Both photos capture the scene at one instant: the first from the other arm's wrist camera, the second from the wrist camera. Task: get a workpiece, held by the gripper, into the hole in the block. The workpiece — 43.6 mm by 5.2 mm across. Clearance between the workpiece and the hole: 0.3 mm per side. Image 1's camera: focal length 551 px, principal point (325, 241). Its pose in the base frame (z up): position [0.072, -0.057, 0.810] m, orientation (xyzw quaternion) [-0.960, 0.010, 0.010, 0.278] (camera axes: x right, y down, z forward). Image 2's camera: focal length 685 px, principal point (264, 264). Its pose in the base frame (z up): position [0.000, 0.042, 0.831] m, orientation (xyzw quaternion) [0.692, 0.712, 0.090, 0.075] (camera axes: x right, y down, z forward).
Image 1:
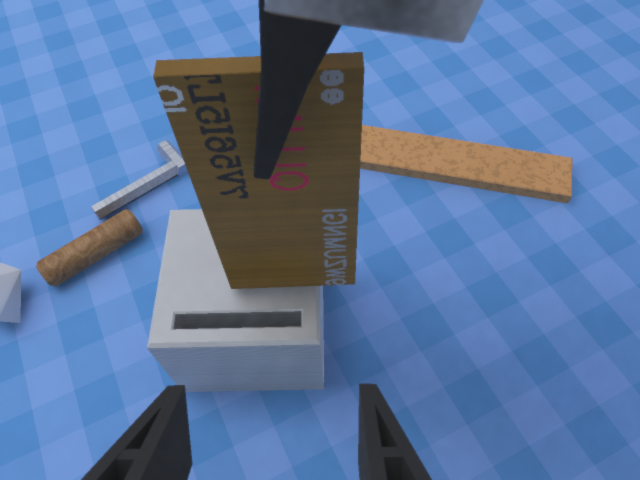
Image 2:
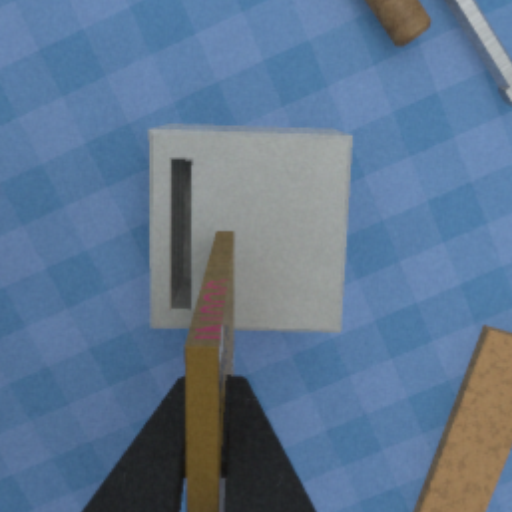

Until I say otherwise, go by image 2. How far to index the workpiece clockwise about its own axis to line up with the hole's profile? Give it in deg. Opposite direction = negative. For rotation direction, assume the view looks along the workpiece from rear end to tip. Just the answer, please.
1
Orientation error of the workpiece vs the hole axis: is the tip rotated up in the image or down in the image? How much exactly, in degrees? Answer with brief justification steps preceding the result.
Tip at (225, 304)
50 mm back along its center line: (216, 368)
If it were straight, that would be at (216, 368)
The difference has a component of 0.0 px up in the image
At about 4.22 px/mm, that's 0.0 / 4.22 = 0.0 mm
Its rear end leans asin(0.0 / 50) = 0° that way
So: 0 degrees
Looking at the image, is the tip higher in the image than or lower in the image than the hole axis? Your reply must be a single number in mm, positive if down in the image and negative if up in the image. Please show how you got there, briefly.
Tip at (225, 304), hole at (181, 236)
Gap along the axis ≈ 2.7 mm
Pushed straight in, it lands at (225, 301)
Its miss has a component of 64.9 px down in the image
Scale that way ≈ 3.31 px/mm
Offset = 64.9 / 3.31 = 19.6 mm
So: 19.6
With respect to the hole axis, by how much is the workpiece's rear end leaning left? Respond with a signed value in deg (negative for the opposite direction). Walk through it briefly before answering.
Tip at (225, 304)
50 mm back along its center line: (216, 368)
If it were straight, that would be at (216, 368)
The difference has a component of 0.0 px left
At about 4.51 px/mm, that's 0.0 / 4.51 = 0.0 mm
Its rear end leans asin(0.0 / 50) = 0° that way
So: 0
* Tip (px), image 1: (293, 280)
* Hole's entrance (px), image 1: (237, 319)
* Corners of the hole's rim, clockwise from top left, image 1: (174, 313), (301, 310), (301, 325), (172, 328)
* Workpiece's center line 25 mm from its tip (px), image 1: (287, 243)
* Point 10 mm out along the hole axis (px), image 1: (232, 306)
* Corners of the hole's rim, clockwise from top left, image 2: (171, 159), (191, 160), (190, 309), (171, 309)
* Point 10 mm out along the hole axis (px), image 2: (177, 243)
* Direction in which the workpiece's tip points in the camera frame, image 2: [-0.02, -0.23, 0.97]
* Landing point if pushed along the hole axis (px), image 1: (293, 284)
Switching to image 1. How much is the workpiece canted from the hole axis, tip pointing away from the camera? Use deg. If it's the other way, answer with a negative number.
0
